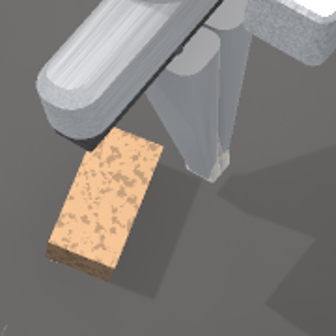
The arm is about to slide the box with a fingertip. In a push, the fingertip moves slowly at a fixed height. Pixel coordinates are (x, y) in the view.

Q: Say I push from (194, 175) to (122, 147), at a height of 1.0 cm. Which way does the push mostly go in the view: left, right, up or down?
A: left

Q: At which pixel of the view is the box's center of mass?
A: (103, 202)

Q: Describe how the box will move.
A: It slides, and turns counterclockwise by about 40° (seen from above).
